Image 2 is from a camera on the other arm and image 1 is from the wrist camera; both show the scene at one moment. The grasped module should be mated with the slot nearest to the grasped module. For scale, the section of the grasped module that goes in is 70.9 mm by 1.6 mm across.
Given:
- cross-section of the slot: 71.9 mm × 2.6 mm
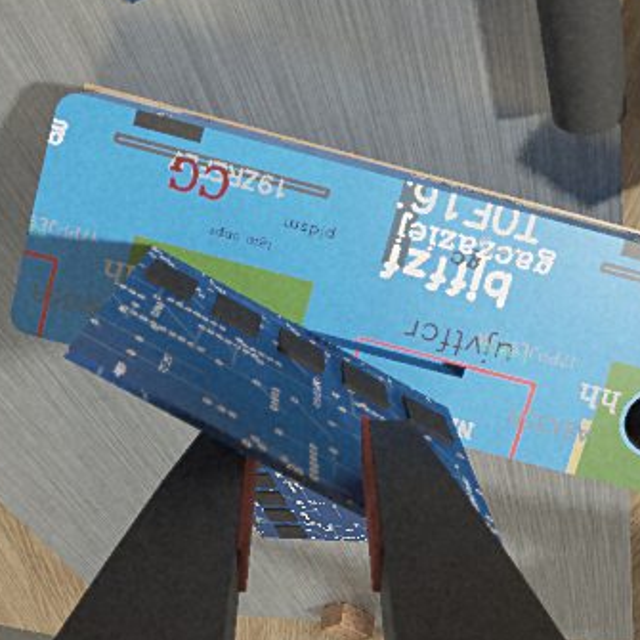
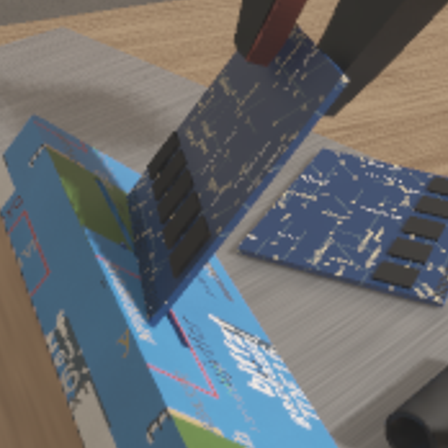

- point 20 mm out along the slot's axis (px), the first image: (298, 365)
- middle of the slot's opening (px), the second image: (137, 254)
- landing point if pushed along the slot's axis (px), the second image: (137, 254)
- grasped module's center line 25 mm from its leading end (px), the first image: (299, 376)
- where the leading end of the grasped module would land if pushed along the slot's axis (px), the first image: (301, 330)
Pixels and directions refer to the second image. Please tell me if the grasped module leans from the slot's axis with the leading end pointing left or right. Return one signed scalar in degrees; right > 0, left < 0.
0.1
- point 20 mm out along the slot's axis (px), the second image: (191, 184)
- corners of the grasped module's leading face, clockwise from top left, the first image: (160, 248), (442, 404), (438, 410), (156, 255)
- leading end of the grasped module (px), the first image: (301, 330)
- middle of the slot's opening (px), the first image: (300, 330)
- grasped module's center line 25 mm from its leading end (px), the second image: (206, 166)
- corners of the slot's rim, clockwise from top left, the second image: (94, 177), (102, 182), (191, 348), (181, 344)
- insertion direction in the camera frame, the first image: [0.00, -0.14, 0.99]
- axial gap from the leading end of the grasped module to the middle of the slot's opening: 0.0002 m
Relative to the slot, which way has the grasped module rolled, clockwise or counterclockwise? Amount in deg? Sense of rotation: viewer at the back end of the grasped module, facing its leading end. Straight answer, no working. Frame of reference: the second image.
14.7 degrees clockwise
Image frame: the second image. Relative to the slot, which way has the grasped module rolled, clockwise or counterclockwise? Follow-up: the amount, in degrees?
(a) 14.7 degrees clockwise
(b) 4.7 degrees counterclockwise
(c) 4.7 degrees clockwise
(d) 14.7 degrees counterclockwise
a
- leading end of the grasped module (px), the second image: (138, 254)
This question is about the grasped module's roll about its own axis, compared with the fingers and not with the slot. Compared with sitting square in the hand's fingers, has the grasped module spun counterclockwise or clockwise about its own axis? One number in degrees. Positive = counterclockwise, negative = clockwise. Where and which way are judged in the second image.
-29.8
